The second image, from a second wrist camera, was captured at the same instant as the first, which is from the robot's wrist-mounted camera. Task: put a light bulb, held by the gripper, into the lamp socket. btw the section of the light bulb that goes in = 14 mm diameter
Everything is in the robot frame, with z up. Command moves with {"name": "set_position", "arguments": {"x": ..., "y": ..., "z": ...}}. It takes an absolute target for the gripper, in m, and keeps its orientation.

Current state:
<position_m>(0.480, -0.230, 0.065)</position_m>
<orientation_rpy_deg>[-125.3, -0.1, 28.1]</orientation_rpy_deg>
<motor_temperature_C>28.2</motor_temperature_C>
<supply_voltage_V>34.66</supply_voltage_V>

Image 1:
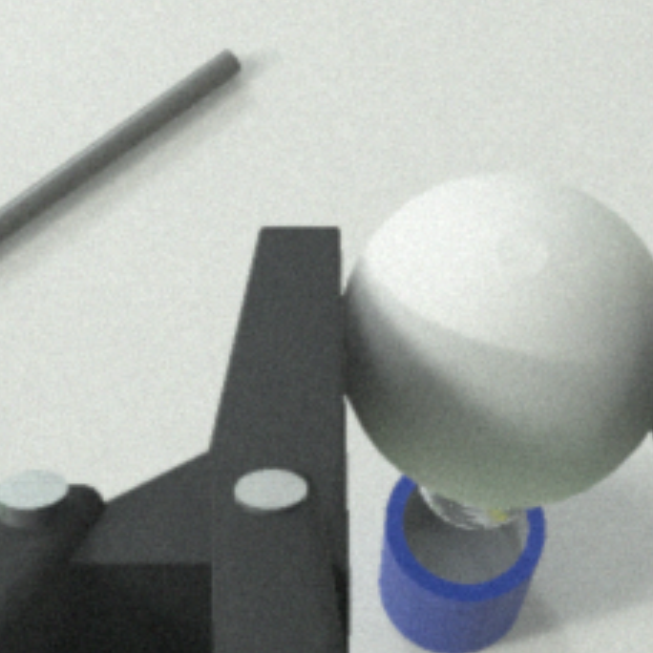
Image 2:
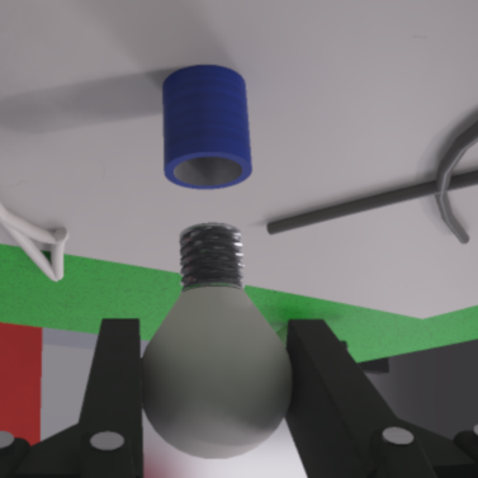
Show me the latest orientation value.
[-125.3, -0.1, 28.1]

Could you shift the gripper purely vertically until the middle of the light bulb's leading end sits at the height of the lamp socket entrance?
{"name": "set_position", "arguments": {"x": 0.480, "y": -0.230, "z": 0.050}}
